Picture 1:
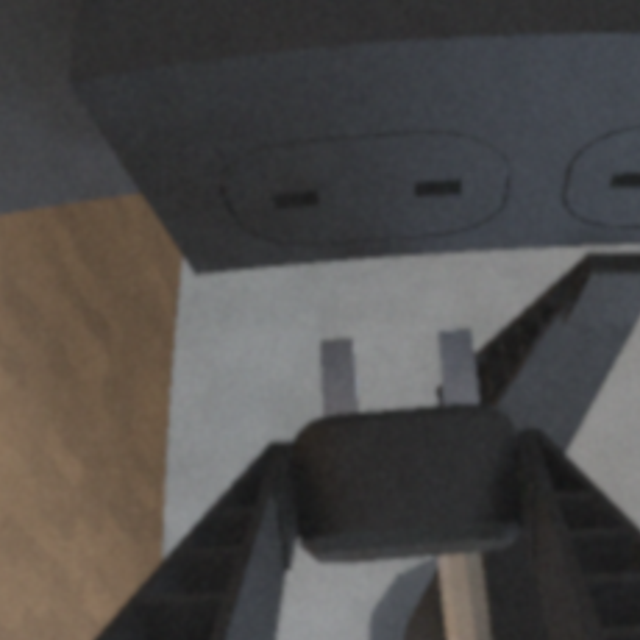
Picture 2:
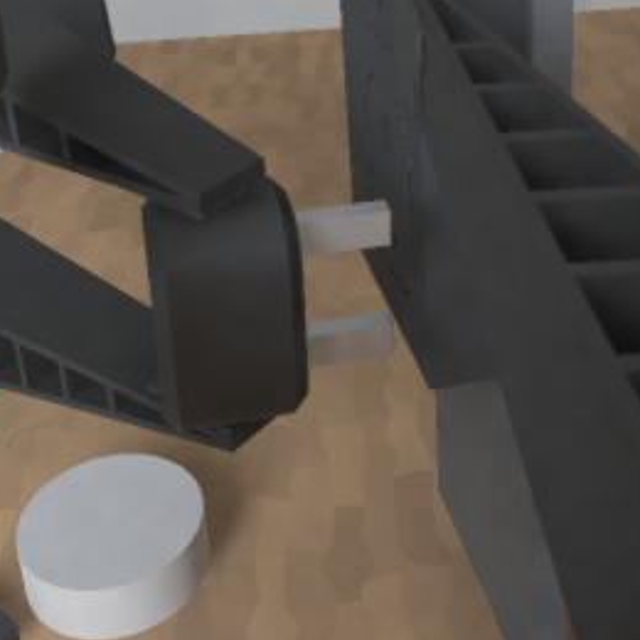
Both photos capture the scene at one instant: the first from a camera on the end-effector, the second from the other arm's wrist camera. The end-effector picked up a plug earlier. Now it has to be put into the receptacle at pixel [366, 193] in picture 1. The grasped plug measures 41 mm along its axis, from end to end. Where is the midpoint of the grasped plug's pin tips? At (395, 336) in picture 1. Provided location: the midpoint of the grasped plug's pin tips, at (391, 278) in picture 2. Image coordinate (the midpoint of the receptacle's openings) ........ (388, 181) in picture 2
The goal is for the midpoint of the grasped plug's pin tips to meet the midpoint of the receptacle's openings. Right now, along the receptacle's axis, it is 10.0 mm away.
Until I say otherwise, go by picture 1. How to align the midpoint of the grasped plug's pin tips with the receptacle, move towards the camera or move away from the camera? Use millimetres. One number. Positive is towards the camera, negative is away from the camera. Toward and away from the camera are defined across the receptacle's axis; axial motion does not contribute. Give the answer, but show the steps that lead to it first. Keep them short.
Picture 1: leading end at (395, 336), receptacle at (366, 193)
Picture 2: leading end at (391, 278), receptacle at (388, 181)
Let g be the gap along the axis, d the offset away from picture 1's camera, and s the offset to the right in picture 1
s ≈ 4.0 mm
In picture 1 it looks 26.9 mm out along the axis: 0.88 g + 0.47 d - 0.01 s = 26.9
In picture 2 it looks 2.2 mm out along the axis: 0.98 g - 0.18 d - 0.11 s = 2.2
Solving: g = 9.8 mm, d = 38.9 mm
Final answer: 38.9
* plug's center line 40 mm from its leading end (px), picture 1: (412, 548)
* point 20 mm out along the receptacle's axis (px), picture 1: (370, 314)
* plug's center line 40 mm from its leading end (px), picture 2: (155, 312)
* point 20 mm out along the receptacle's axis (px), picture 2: (293, 196)
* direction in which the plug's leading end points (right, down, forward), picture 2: [0.98, -0.11, 0.15]
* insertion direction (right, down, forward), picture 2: [0.98, -0.13, 0.14]
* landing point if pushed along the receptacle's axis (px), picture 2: (447, 269)
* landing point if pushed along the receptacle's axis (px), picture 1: (393, 287)

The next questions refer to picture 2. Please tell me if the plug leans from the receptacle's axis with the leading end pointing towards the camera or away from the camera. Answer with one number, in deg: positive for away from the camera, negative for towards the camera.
1
